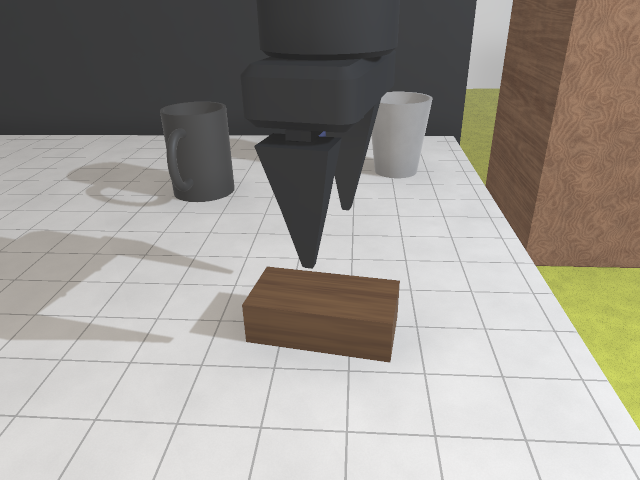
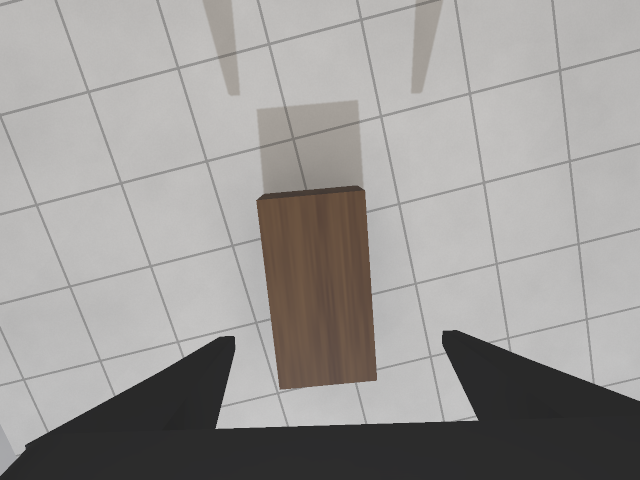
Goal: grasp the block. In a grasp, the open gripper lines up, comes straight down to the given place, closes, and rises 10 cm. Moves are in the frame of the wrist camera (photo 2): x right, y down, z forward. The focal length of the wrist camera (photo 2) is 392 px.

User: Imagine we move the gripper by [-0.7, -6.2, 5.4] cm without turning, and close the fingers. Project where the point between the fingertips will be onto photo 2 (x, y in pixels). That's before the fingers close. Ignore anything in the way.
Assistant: [320, 195]

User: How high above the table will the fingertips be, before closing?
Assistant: 0.6 cm

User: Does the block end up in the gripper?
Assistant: Yes.

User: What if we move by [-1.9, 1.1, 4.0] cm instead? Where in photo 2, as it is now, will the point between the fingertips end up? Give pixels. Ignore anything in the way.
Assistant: [296, 341]

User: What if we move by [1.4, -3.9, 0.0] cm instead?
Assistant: [375, 240]

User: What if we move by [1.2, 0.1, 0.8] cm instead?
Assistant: [367, 337]

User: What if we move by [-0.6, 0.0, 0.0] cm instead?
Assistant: [324, 339]

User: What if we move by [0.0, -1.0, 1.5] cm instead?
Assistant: [337, 308]

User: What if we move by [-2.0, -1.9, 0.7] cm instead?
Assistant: [290, 288]

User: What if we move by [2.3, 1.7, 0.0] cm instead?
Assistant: [398, 383]

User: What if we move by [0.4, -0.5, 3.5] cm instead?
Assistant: [343, 311]
